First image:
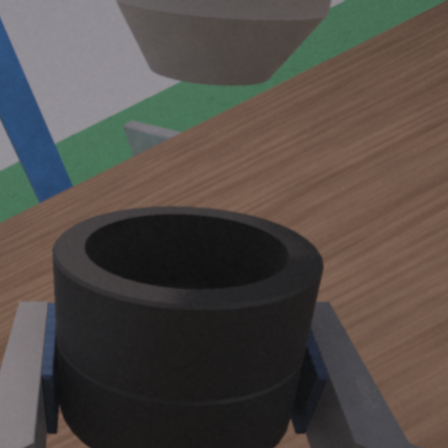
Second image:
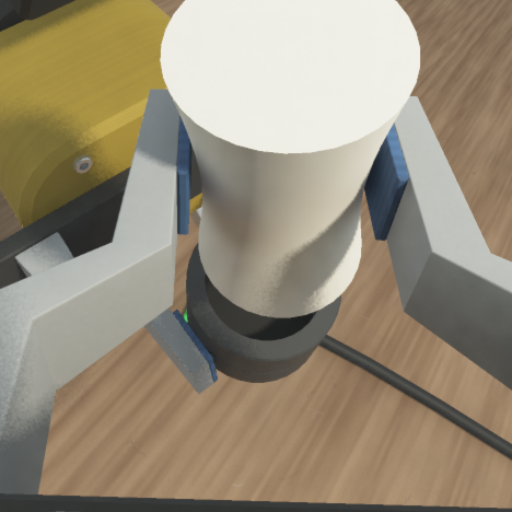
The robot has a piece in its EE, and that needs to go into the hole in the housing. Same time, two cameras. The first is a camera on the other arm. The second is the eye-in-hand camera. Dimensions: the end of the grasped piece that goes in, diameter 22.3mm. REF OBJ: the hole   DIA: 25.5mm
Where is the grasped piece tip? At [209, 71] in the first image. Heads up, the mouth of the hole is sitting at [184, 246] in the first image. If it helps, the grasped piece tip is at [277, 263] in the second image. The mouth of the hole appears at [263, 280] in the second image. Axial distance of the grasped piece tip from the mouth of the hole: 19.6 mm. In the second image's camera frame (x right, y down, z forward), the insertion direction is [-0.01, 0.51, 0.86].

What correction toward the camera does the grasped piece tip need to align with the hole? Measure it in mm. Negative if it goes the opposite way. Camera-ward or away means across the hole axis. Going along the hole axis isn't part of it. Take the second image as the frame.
-3.1
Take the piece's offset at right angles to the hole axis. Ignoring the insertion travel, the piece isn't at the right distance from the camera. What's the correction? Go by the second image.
Move it farther from the camera.
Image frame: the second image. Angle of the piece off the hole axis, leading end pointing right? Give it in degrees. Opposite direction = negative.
6
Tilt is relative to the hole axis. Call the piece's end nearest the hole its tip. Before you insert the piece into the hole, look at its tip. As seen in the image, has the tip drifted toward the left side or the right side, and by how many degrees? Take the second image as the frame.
The right side, 6 degrees
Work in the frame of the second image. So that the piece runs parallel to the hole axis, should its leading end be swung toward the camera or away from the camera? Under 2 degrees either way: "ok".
ok
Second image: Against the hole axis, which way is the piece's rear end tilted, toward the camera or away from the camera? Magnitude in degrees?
Away, 1 degree
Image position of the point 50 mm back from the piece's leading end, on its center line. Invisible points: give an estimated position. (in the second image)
[285, 96]
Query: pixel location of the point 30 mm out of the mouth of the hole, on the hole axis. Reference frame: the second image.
[281, 224]
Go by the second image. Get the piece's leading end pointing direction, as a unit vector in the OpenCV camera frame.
[0.08, 0.56, 0.83]
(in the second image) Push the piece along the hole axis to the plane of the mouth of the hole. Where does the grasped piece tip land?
[266, 296]
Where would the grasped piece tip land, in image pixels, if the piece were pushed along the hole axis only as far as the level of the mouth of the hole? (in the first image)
[194, 237]
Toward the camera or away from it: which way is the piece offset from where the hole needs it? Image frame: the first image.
Away
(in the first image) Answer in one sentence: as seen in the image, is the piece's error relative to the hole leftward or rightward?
Its error is rightward.
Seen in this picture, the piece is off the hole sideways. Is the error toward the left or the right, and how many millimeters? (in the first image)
Toward the right, 1.1 mm
